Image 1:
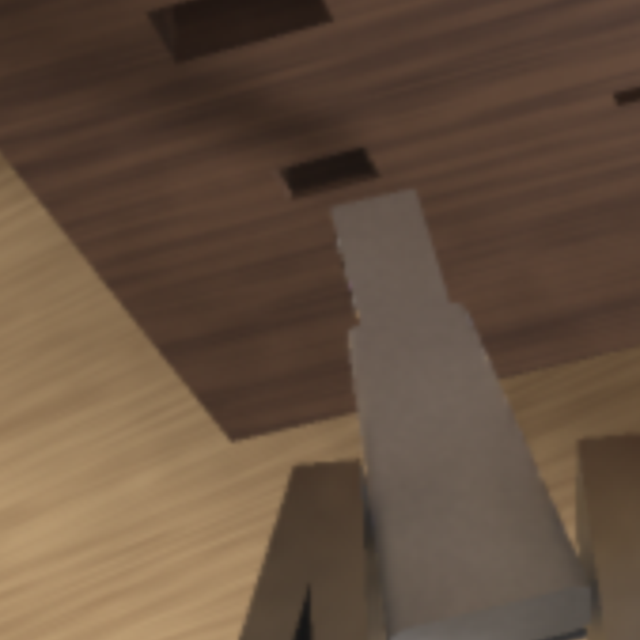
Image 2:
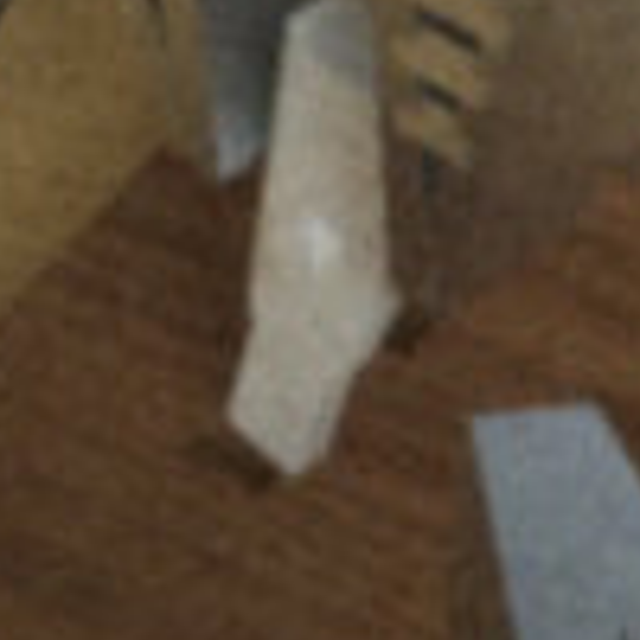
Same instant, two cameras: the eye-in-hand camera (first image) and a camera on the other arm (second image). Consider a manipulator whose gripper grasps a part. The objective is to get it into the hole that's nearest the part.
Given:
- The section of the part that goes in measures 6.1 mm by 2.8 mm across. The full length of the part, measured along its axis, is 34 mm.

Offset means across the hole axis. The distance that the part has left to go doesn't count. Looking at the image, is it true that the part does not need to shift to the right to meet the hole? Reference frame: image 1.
Yes

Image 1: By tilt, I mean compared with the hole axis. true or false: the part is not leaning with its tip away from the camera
false

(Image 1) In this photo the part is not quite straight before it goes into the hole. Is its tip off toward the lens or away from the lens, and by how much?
Away from the lens, 2°

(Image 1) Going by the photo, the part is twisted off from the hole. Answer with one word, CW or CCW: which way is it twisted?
CW

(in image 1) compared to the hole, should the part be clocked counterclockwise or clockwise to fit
counterclockwise

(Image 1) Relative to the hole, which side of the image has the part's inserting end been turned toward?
Left

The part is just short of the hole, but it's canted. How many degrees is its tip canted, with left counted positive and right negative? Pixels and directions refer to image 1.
+7°

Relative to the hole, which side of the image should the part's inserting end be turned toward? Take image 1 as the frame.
Right
